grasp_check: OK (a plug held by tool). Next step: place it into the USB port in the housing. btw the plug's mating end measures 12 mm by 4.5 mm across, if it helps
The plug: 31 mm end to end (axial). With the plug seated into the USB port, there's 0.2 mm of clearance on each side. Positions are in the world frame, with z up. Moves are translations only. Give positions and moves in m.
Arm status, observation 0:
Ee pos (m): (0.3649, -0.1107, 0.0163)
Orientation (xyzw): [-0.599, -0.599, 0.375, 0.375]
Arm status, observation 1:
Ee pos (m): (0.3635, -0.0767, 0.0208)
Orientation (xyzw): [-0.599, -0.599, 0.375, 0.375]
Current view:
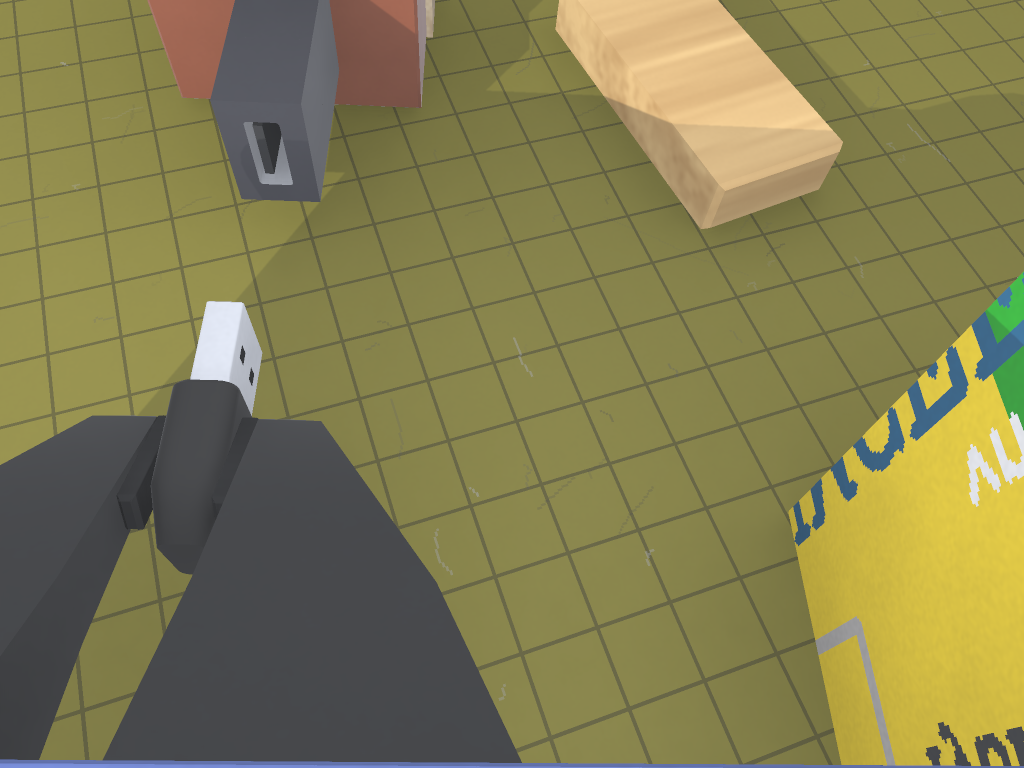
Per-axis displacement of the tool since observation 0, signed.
(-0.0014, 0.0340, 0.0045)

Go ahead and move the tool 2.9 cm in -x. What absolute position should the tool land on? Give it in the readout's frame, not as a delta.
(0.3345, -0.0767, 0.0208)
